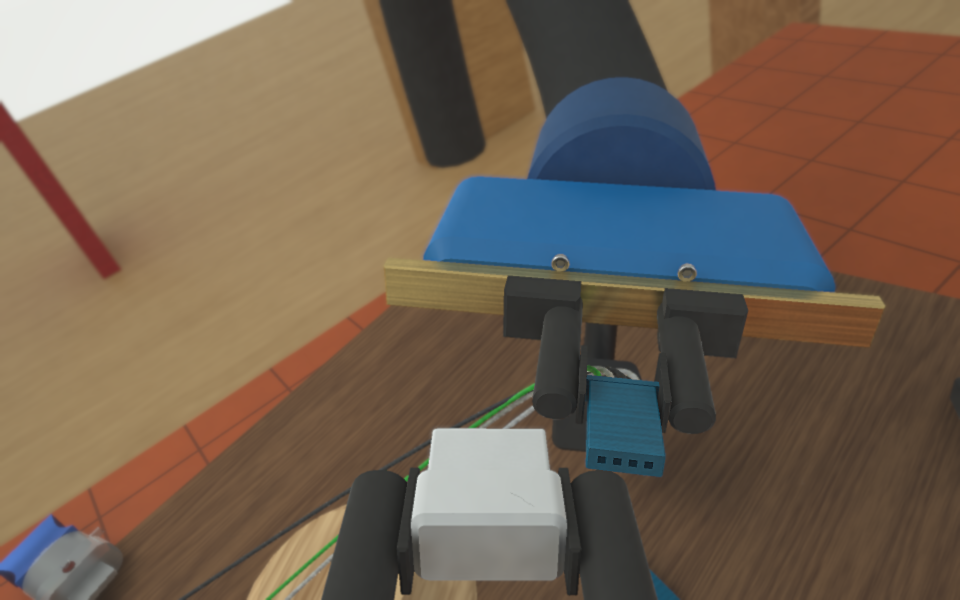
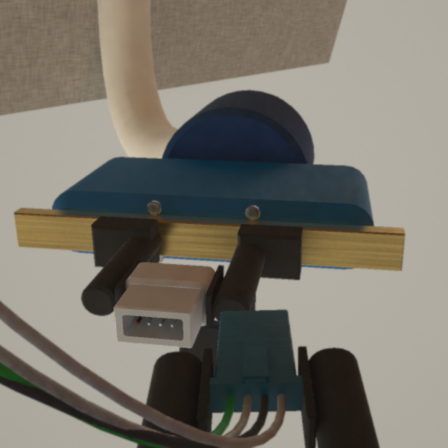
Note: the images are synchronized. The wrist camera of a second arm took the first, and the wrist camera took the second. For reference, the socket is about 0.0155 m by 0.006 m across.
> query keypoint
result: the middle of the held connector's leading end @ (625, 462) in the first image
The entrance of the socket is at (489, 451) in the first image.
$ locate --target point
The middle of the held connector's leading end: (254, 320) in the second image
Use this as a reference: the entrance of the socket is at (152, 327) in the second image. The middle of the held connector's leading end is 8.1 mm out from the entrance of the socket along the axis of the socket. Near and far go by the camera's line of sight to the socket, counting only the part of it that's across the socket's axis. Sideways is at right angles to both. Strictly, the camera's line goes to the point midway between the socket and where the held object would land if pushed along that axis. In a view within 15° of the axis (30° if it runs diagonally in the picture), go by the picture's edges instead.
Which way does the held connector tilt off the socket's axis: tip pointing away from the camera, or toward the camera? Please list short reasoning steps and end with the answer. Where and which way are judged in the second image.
Tip at (254, 320)
20 mm back along its center line: (255, 372)
If it were straight, that would be at (240, 374)
The difference has a component of 7.1 px toward the camera
At about 4.39 px/mm, that's 7.1 / 4.39 = 1.6 mm
Its rear end leans asin(1.6 / 20) = 5° that way, so its tip points away from the camera
So: Away
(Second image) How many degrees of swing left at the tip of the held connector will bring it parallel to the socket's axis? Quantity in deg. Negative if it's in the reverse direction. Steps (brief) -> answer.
Tip at (254, 320)
20 mm back along its center line: (255, 372)
If it were straight, that would be at (240, 374)
The difference has a component of 12.9 px right
At about 5.23 px/mm, that's 12.9 / 5.23 = 2.5 mm
Its rear end leans asin(2.5 / 20) = 7° that way, so its tip points left
So: -7
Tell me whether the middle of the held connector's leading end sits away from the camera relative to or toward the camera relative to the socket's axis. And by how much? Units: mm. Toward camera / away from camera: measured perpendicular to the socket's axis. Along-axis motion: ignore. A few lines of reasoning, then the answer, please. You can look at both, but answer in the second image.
Tip at (254, 320), socket at (152, 327)
Gap along the axis ≈ 8.1 mm
Pushed straight in, it lands at (259, 302)
Its miss has a component of 64.3 px toward the camera
Scale that way ≈ 3.54 px/mm
Offset = 64.3 / 3.54 = 18.2 mm
So: Toward, 18.2 mm
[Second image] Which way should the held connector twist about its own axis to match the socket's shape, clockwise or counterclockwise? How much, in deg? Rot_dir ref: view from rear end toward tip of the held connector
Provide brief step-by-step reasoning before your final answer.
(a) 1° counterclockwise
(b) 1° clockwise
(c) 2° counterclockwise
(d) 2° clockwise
Across its tip, its midline runs from (221, 321) to (288, 319)
Matched to the socket, that would run from (221, 320) to (288, 320)
So it's rolled about 2° counterclockwise
So: d
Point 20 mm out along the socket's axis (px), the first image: (489, 389)
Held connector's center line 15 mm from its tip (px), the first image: (622, 419)
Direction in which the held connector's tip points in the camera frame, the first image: [-0.16, 0.40, -0.90]
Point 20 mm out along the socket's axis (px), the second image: (125, 376)
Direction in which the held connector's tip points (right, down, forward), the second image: [0.00, -0.29, 0.96]
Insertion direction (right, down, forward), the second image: [0.15, -0.31, 0.94]
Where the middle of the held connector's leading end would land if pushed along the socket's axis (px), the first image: (633, 491)
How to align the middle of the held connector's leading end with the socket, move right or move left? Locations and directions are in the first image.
Left
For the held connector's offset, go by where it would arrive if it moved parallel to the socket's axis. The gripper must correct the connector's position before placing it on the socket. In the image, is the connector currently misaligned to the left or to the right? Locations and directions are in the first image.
To the right
